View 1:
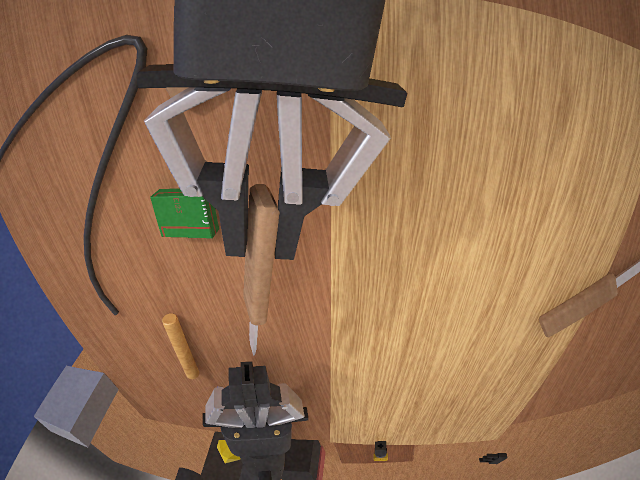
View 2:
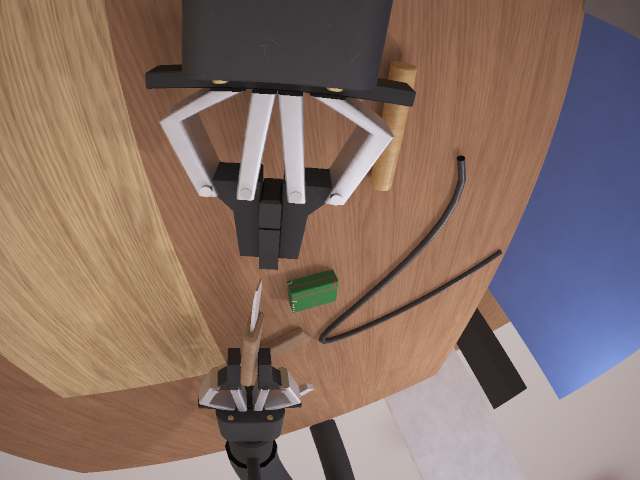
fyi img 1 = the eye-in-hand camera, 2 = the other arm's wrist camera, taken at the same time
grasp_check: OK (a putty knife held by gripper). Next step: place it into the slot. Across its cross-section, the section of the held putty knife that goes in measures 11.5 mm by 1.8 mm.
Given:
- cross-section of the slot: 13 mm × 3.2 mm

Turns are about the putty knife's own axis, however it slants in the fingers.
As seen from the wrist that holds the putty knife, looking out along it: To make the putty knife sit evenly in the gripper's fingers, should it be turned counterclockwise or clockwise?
Clockwise
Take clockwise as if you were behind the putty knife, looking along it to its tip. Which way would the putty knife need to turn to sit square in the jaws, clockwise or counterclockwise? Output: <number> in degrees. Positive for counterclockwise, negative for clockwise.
-16
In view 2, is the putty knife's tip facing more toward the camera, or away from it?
Toward
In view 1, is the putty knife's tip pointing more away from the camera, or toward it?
Away
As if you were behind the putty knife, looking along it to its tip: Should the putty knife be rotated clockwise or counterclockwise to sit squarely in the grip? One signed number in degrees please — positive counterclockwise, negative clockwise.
-16
